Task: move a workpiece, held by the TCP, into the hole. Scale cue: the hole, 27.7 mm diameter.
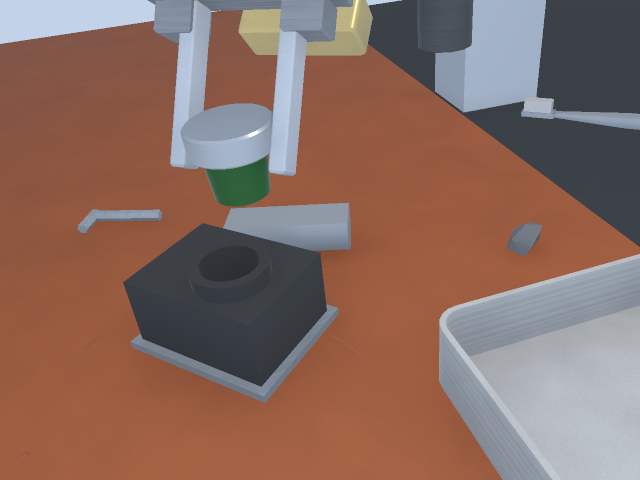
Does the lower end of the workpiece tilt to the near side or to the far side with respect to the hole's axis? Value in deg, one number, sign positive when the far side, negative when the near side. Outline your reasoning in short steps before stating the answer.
If it were straight, the workpiece would be seen about 63° from end-on
It's seen about 61° from end-on
Its back end leans 63 - 61 = 2° to the near side, so its lower end points to the far side
=> 2
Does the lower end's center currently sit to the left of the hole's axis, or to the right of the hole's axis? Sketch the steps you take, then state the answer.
Lower end at [242, 191], hole at [228, 262]
Gap along the axis ≈ 28.9 mm
Pushed straight in, it lands at [253, 247]
Its miss has a component of 27.2 px right
Scale that way ≈ 2.23 px/mm
Offset = 27.2 / 2.23 = 12.2 mm
=> Right
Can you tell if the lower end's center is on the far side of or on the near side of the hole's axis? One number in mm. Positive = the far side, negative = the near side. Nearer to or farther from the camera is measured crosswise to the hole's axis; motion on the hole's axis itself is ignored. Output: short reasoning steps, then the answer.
Lower end at [242, 191], hole at [228, 262]
Gap along the axis ≈ 28.9 mm
Pushed straight in, it lands at [253, 247]
Its miss has a component of 10.4 px to the far side
Scale that way ≈ 1.19 px/mm
Offset = 10.4 / 1.19 = 8.7 mm
=> 8.7
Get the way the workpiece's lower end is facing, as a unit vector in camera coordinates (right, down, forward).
[0.12, 0.81, 0.57]
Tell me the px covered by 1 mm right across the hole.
2.3
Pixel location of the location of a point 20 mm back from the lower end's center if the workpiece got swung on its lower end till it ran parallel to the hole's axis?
[234, 149]
